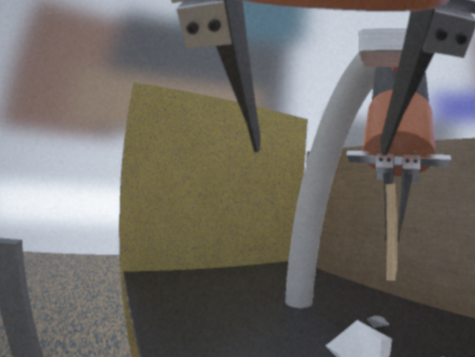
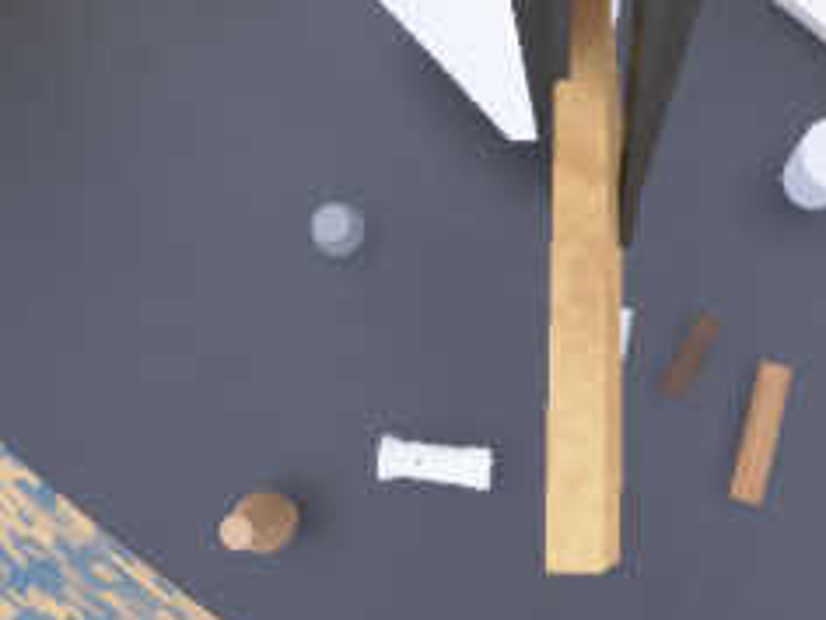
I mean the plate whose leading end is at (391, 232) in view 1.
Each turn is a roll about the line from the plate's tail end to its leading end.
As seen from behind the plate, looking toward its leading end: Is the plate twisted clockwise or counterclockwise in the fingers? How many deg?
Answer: clockwise, 6 deg
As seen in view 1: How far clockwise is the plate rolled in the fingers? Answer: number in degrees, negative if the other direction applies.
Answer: -6
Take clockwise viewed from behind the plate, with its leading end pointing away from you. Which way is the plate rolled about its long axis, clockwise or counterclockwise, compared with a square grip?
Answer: clockwise
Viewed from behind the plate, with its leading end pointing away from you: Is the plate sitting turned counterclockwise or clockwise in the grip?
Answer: clockwise
